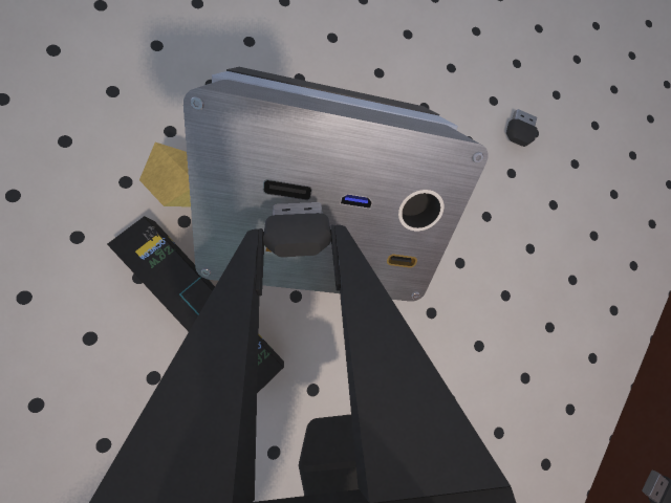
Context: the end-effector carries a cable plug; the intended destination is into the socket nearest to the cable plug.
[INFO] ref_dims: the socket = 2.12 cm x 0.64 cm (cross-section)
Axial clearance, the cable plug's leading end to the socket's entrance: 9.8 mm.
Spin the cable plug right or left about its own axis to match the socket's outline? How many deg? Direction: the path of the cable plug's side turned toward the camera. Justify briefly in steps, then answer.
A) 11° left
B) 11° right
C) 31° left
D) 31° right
Across its leading end, its midline runs from (273, 209) to (321, 207)
Matched to the socket, that would run from (273, 205) to (321, 211)
So it's rolled about 11° left
So: B
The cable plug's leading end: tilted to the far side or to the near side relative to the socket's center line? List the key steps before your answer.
If it were straight, the cable plug would be seen about 26° from end-on
It's seen about 32° from end-on
Its rear end leans 32 - 26 = 6° to the far side, so its leading end points to the near side
So: near side
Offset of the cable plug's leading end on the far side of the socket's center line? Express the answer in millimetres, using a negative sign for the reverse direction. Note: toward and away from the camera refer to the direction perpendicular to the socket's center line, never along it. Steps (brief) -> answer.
Leading end at (297, 208), socket at (287, 190)
Gap along the axis ≈ 9.8 mm
Pushed straight in, it lands at (298, 199)
Its miss has a component of 7.4 px to the far side
Scale that way ≈ 2.01 px/mm
Offset = 7.4 / 2.01 = 3.7 mm
So: 3.7
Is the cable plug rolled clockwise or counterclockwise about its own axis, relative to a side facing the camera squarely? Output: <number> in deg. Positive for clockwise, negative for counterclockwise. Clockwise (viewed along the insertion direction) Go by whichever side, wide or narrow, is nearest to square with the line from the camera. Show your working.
Across its leading end, its midline runs from (273, 209) to (321, 207)
Square to the camera, that would run from (273, 208) to (321, 209)
So it's rolled about 4° counterclockwise
So: -4
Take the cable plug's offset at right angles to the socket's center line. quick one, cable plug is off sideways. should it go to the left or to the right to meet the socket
to the left
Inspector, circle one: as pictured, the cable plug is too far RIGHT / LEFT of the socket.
Right
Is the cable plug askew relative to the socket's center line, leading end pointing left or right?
left
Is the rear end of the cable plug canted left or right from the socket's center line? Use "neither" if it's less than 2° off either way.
right
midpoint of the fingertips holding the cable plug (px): (297, 230)
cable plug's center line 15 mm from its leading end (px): (297, 228)
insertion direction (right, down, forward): [-0.06, -0.56, 0.83]
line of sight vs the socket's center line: 23°
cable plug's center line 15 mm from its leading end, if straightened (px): (295, 225)
